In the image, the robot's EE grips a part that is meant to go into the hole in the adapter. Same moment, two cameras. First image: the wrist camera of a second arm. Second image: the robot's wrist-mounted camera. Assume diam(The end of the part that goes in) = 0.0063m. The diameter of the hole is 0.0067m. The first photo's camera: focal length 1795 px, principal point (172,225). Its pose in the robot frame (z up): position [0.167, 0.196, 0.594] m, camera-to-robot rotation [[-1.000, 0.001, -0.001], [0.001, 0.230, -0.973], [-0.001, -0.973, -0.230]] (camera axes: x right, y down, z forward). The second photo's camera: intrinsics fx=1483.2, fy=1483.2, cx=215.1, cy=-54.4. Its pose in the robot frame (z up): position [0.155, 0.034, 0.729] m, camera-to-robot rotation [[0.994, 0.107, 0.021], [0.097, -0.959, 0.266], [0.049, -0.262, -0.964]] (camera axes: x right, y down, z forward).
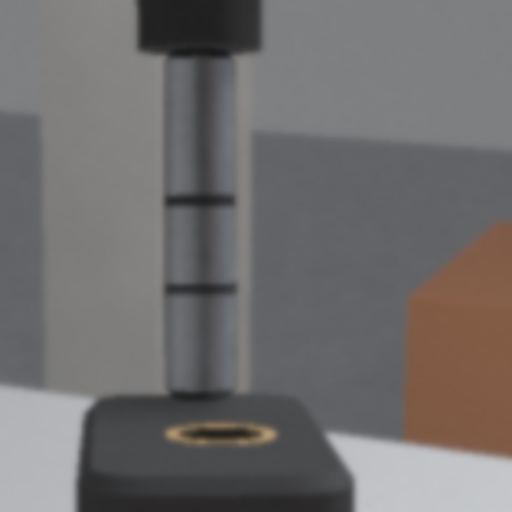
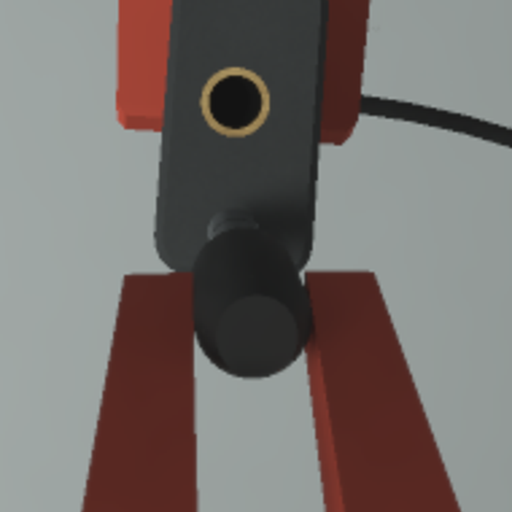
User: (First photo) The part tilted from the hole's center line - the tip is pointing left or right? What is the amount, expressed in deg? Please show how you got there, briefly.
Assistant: Tip at (200,398)
30 mm back along its center line: (199,50)
If it were straight, that would be at (200,48)
The difference has a component of 1.4 px left
At about 11.68 px/mm, that's 1.4 / 11.68 = 0.1 mm
Its rear end leans asin(0.1 / 30) = 0° that way
So: 0°
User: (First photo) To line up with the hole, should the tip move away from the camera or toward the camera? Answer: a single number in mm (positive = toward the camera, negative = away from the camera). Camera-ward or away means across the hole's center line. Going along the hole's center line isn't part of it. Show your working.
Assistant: Tip at (200,398), hole at (220,434)
Gap along the axis ≈ 0.3 mm
Pushed straight in, it lands at (200,401)
Its miss has a component of 32.3 px away from the camera
Scale that way ≈ 2.03 px/mm
Offset = 32.3 / 2.03 = 15.9 mm
So: 15.9
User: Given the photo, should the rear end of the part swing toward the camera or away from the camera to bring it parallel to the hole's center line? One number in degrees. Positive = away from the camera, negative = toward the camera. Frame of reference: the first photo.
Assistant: -4
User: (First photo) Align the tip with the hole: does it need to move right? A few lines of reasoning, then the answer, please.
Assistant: Tip at (200,398), hole at (220,434)
Gap along the axis ≈ 0.3 mm
Pushed straight in, it lands at (200,401)
Its miss has a component of 20.0 px left
Scale that way ≈ 12.25 px/mm
Offset = 20.0 / 12.25 = 1.6 mm
So: yes
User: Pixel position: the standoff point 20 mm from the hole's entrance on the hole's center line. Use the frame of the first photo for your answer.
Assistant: (221,175)
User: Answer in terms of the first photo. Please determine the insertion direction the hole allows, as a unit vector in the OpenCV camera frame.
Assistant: [0.00, 1.00, 0.06]
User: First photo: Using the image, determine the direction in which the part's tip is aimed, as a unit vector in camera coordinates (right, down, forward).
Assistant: [0.00, 1.00, 0.00]
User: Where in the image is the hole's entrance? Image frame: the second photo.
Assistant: (235,102)
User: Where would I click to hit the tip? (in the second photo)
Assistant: (232,232)
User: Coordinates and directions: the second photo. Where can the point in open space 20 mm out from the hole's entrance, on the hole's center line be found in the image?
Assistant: (243,104)
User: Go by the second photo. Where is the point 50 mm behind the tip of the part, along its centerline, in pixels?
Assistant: (254,324)
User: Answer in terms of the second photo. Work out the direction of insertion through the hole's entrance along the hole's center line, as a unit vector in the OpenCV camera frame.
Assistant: [-0.03, 0.09, 1.00]
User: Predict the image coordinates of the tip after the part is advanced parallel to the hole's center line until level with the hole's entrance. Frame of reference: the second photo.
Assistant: (232,232)
